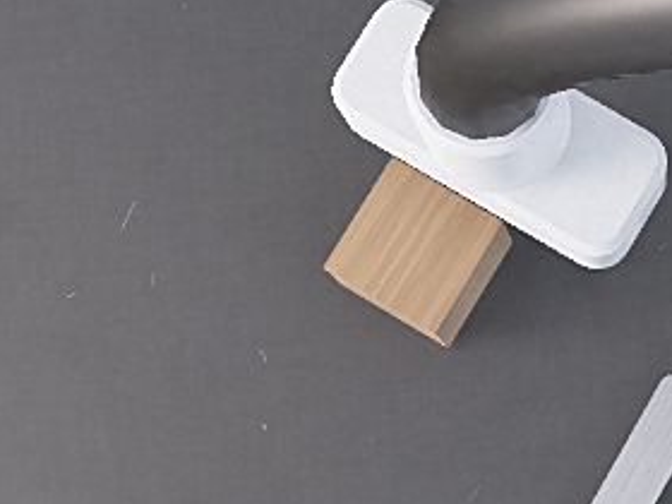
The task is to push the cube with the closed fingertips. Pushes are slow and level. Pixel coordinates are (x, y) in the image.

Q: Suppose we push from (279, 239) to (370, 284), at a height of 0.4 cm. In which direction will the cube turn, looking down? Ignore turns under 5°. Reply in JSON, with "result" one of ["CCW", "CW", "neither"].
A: {"result": "CCW"}
